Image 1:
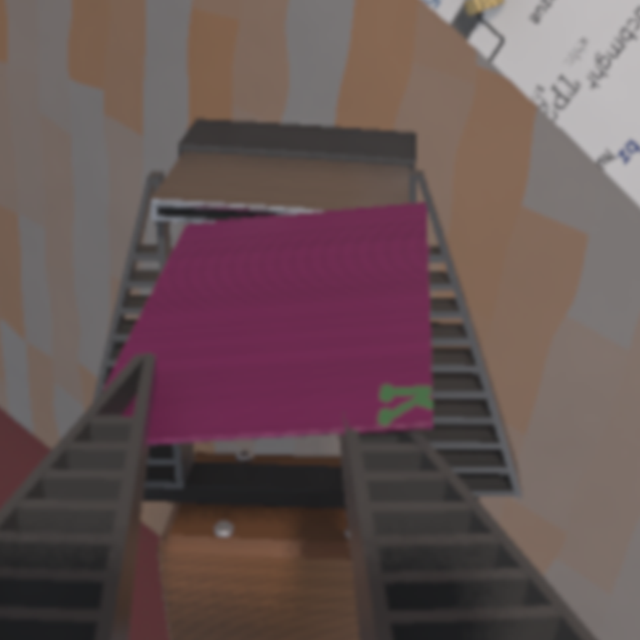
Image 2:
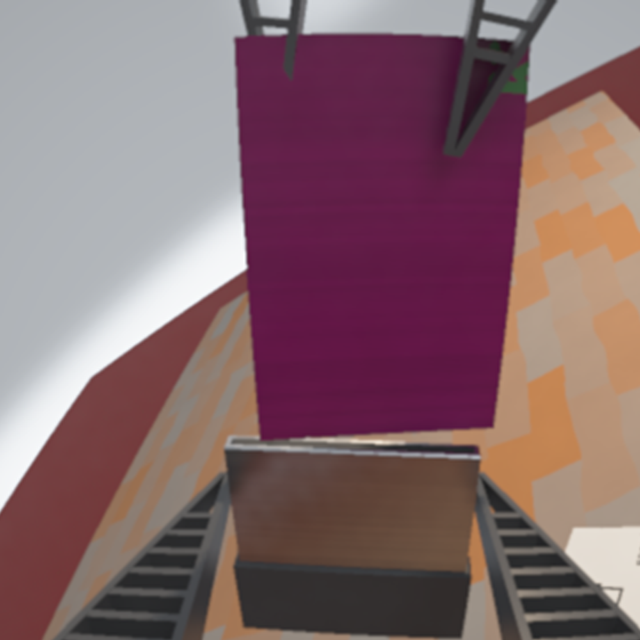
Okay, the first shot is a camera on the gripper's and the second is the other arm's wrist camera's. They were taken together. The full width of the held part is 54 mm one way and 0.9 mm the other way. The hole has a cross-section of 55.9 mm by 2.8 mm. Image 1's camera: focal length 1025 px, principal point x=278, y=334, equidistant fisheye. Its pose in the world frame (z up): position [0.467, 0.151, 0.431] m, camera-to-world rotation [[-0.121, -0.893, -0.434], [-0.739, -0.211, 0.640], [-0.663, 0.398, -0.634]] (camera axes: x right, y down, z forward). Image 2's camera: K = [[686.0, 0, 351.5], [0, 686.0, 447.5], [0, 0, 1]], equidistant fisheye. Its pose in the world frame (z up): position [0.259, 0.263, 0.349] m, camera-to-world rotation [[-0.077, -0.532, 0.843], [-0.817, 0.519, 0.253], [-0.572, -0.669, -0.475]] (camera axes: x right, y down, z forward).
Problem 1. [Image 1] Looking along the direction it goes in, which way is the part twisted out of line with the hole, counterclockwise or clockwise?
It's twisted 10° counterclockwise out of line.
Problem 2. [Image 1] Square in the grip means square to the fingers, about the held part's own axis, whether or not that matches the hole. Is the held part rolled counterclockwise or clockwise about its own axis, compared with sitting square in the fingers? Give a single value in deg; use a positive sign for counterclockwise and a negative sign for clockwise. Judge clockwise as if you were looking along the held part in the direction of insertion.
10
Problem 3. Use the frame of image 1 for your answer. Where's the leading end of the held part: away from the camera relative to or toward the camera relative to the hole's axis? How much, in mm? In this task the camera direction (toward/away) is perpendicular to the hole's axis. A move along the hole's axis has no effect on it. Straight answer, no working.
4 mm toward
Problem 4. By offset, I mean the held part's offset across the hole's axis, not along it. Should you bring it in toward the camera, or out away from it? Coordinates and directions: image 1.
Out away from it
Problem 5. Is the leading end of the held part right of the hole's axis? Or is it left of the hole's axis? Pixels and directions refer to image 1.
Right
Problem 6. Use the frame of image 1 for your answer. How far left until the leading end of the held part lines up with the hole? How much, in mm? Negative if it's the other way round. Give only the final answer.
5
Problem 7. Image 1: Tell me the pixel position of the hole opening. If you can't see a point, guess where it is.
x=277, y=218
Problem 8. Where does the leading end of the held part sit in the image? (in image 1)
x=304, y=214
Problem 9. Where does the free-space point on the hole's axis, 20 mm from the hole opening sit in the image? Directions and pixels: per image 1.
x=266, y=254
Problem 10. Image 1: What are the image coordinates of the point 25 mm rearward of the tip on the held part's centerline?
x=292, y=261
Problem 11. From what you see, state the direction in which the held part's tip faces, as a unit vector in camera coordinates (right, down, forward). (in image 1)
[0.12, -0.49, 0.87]
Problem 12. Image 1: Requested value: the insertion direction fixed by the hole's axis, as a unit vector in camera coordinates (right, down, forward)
[0.12, -0.47, 0.87]
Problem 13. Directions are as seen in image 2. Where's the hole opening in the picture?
x=351, y=445
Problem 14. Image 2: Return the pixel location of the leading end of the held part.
x=378, y=434
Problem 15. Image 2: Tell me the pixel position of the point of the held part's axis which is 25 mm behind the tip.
x=381, y=334
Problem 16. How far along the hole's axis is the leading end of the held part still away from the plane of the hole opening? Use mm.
2 mm
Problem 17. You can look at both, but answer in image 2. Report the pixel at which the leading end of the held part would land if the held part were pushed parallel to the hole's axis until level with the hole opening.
x=378, y=440
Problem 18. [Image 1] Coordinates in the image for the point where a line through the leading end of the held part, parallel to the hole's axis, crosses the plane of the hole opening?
x=305, y=211
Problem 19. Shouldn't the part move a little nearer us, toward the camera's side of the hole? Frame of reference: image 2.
Yes
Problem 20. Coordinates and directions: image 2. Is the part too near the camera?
No
